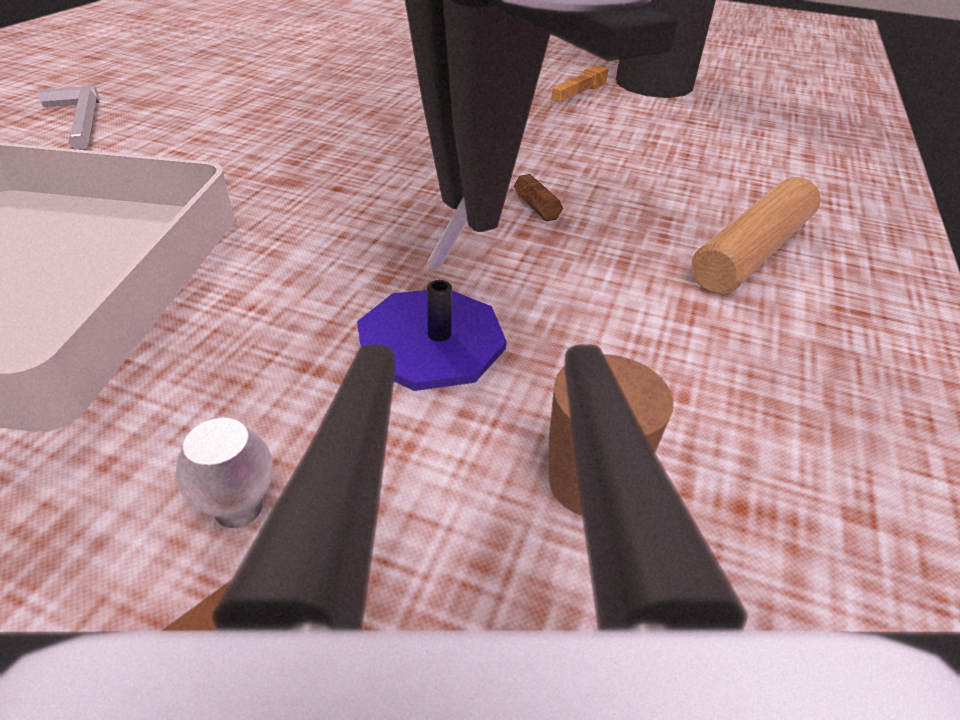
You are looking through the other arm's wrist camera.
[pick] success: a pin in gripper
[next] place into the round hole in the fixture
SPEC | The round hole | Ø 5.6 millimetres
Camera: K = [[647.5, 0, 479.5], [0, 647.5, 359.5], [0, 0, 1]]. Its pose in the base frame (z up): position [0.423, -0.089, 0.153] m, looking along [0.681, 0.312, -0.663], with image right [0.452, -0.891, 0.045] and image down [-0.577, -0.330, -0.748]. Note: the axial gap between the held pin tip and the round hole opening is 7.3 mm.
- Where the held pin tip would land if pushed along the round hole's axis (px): x=433, y=281
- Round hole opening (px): x=439, y=286
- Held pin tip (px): x=433, y=263

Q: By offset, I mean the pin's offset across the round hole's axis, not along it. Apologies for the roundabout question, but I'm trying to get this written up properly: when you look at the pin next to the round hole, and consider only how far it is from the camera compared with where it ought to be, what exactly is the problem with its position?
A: It's too far from the camera
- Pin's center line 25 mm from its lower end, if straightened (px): x=433, y=195
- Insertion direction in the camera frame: [-0.04, 0.75, 0.66]
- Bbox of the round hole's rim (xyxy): [431, 281, 447, 291]
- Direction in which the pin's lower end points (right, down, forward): [-0.39, 0.45, 0.81]

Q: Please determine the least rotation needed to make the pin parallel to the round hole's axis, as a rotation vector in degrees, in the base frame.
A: [-27, 7, 0]

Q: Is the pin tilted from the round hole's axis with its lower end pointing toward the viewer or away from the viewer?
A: Away

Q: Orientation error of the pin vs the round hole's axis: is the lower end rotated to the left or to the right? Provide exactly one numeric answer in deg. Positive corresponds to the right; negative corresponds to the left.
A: -19.4

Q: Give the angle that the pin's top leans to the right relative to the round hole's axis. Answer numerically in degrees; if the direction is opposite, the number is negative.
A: 19.4

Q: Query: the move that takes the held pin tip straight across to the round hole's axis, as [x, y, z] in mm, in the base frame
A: [-1.2, -2.9, 0.0]
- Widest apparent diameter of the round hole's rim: 17 px
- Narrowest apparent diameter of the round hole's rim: 10 px
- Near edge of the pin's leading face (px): x=433, y=269
